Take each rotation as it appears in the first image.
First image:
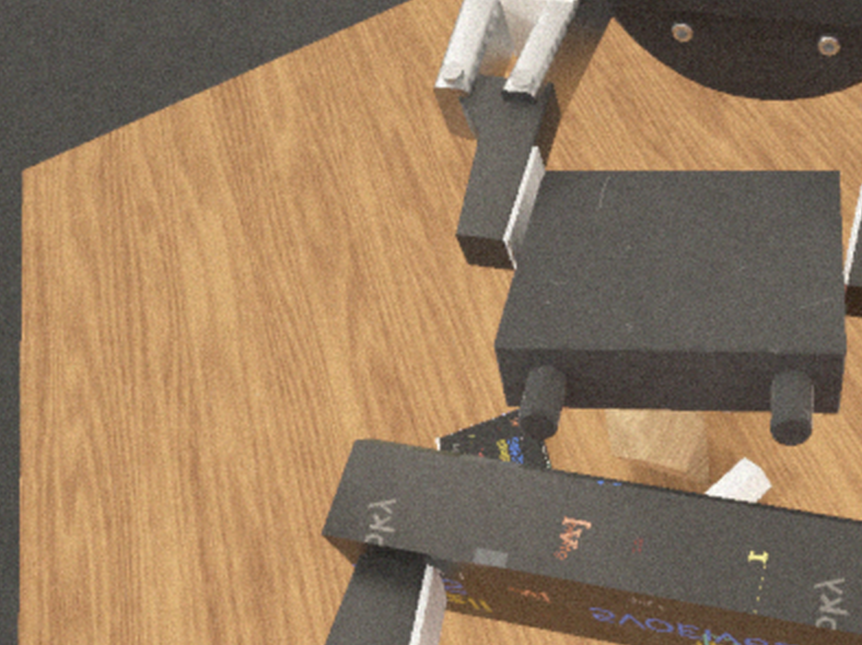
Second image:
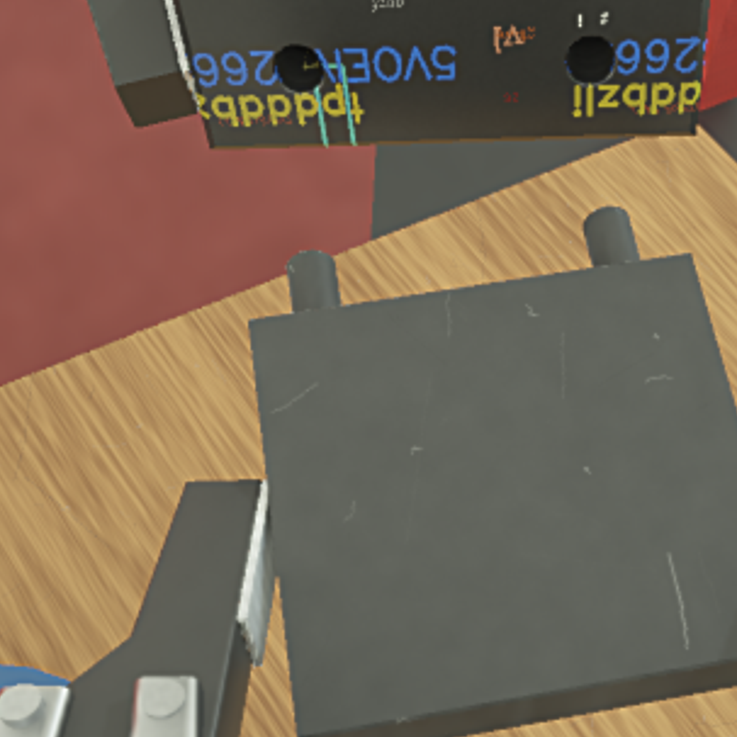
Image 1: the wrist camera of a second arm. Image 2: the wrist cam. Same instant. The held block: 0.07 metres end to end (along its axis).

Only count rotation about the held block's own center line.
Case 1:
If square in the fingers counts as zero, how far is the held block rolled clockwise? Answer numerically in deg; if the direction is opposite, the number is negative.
-2
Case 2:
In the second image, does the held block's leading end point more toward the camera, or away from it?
Away
